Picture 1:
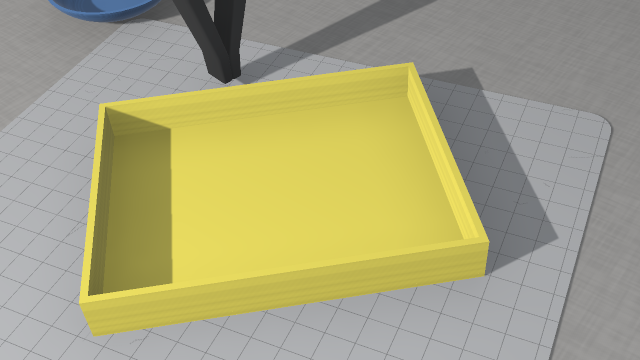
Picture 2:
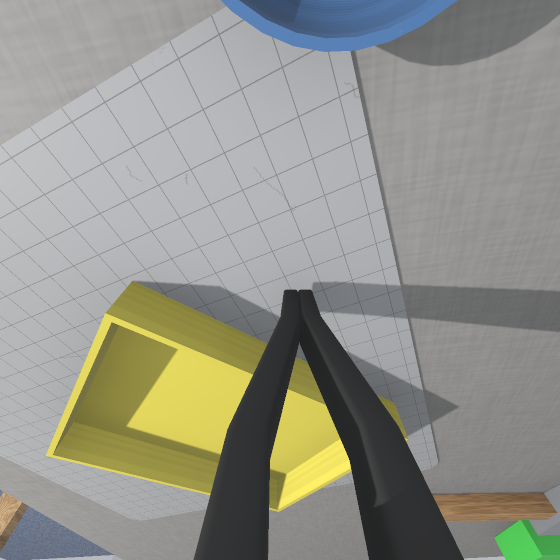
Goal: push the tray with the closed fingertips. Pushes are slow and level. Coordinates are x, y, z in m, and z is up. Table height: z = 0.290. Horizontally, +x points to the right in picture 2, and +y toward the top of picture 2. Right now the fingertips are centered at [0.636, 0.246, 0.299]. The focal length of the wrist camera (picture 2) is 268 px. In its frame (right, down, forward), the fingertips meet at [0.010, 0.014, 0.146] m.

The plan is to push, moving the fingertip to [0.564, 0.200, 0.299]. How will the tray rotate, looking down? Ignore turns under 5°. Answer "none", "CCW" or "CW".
CCW

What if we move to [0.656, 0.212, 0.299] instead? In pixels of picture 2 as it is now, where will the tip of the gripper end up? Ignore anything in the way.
[326, 348]
